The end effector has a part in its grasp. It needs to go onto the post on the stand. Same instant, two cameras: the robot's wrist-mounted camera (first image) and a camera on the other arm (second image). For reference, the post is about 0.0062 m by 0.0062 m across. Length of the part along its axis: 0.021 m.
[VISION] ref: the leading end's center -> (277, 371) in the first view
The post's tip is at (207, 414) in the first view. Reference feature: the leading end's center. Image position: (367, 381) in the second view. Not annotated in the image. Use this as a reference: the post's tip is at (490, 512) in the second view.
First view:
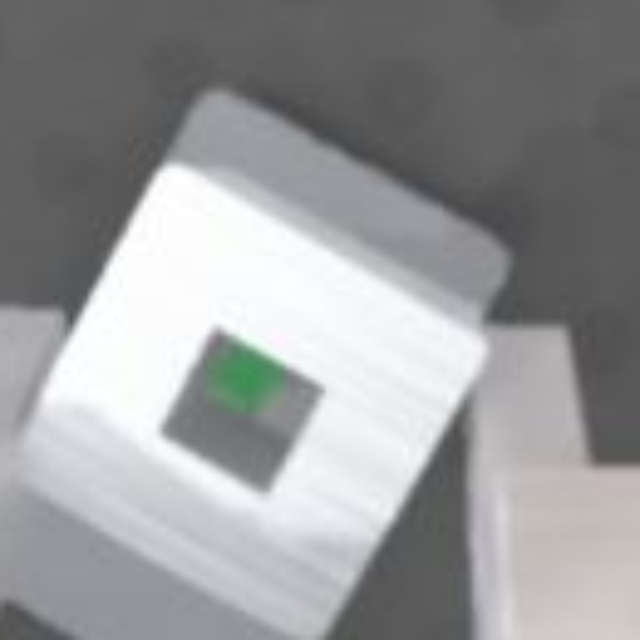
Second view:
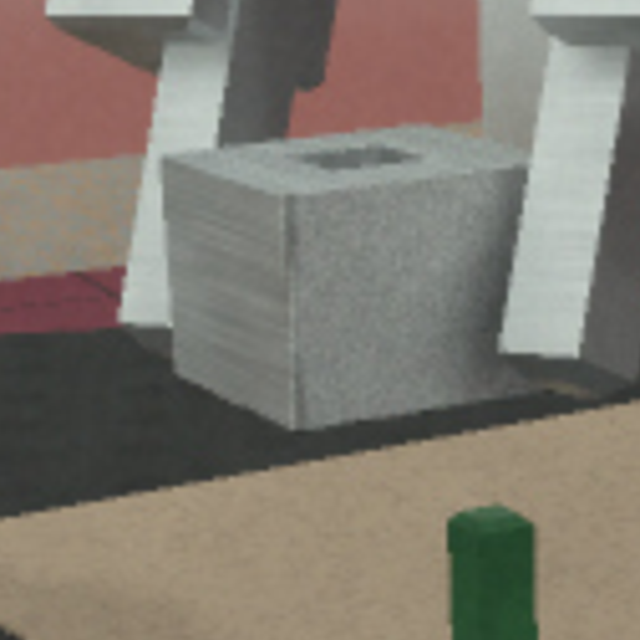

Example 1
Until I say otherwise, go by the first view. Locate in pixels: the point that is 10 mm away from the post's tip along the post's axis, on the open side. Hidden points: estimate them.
(188, 432)
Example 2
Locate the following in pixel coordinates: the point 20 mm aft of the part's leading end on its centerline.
(241, 409)
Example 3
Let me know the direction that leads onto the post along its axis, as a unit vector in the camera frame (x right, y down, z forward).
[0.02, 0.05, 1.00]
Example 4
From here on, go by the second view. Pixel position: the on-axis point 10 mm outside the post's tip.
(487, 410)
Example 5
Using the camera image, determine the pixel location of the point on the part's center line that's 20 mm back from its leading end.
(356, 166)
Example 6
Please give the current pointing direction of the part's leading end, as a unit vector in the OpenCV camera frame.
[0.03, 0.93, 0.37]
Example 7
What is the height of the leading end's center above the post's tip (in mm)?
13.3 mm
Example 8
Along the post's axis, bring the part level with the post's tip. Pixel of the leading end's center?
(373, 518)
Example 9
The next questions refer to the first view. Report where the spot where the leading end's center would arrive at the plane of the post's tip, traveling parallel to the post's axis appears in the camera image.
(295, 352)
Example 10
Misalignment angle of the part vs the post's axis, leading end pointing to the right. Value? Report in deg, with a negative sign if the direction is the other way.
-0.1
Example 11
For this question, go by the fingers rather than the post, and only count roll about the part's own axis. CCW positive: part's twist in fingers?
-27.5°
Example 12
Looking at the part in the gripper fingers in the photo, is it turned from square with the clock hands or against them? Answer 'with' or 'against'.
with
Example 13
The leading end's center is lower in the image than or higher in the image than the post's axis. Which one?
Higher
